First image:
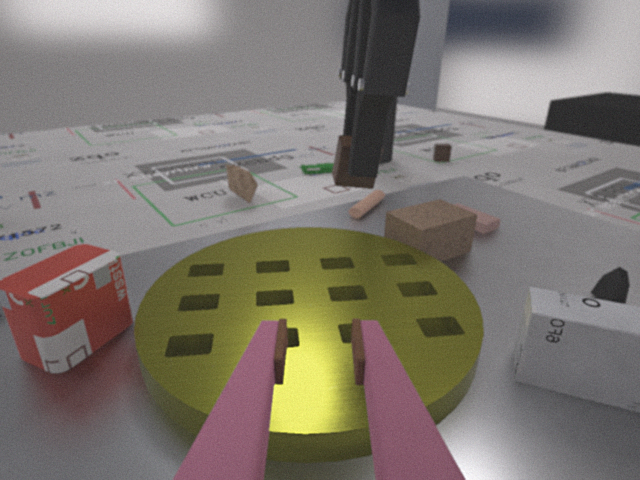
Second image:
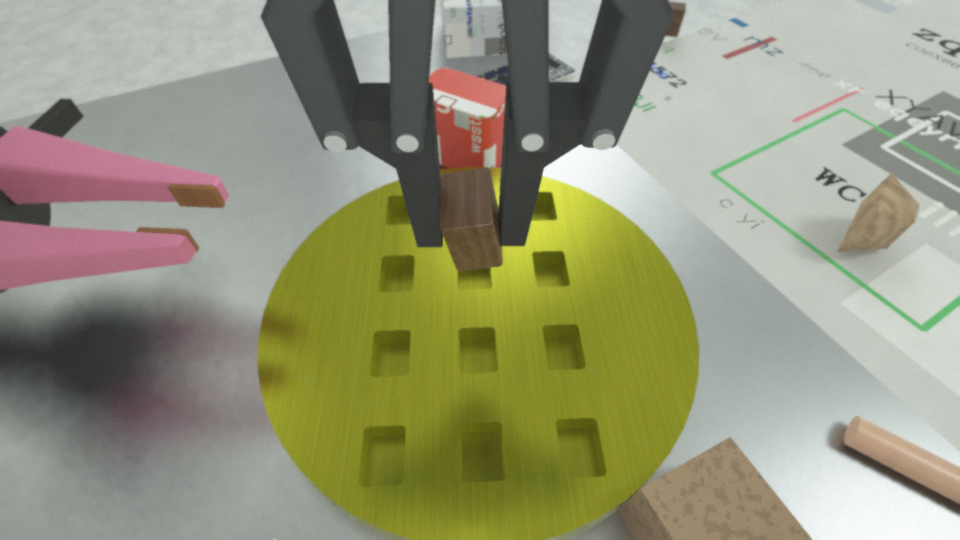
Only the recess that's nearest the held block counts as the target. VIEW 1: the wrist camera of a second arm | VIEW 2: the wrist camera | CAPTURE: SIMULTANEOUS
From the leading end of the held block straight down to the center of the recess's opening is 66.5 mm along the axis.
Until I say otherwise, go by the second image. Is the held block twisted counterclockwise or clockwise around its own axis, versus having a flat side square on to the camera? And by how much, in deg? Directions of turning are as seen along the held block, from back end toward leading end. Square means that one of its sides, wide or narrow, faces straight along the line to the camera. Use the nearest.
11.8° clockwise

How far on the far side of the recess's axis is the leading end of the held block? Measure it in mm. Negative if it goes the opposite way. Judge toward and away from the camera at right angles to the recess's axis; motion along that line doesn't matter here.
0

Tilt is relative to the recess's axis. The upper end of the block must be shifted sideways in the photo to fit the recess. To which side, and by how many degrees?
Right, 9.6°

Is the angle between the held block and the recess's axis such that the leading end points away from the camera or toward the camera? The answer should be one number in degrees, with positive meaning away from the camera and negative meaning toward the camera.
6.6

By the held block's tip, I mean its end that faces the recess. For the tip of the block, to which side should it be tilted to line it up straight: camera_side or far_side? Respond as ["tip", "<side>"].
["tip", "camera_side"]
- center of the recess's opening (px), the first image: (347, 293)
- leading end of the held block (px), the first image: (352, 181)
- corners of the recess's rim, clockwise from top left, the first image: (327, 287), (362, 284), (368, 299), (331, 301)
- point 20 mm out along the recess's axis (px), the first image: (348, 262)
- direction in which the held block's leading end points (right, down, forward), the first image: [-0.14, 0.82, 0.55]
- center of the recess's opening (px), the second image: (477, 349)
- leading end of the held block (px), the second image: (478, 241)
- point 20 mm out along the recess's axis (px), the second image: (477, 323)
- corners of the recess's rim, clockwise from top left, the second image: (458, 328), (494, 326), (498, 372), (459, 373)
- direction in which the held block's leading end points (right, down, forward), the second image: [0.16, 0.52, 0.84]
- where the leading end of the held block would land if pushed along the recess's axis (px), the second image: (478, 349)
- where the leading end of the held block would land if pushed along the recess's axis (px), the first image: (347, 292)
